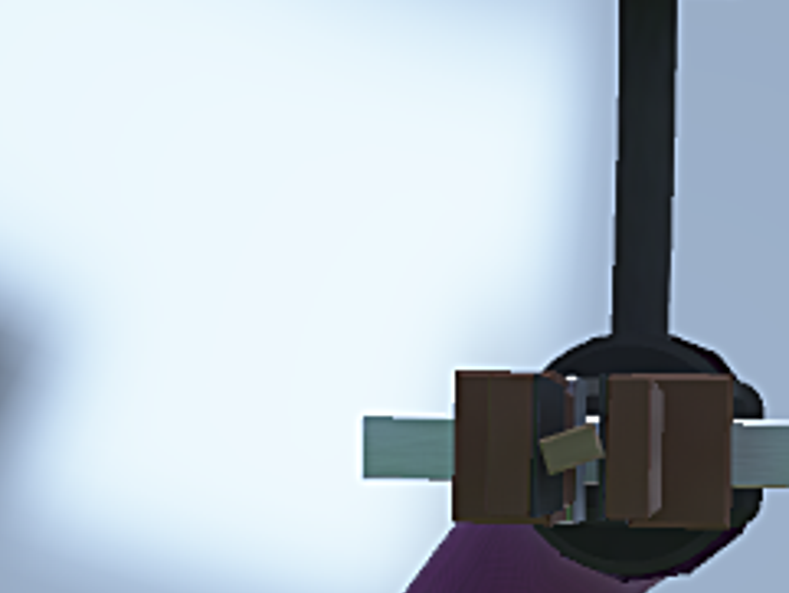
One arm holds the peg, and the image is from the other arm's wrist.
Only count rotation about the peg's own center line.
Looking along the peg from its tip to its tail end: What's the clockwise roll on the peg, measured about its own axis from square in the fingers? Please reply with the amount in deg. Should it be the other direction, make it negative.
-20.2
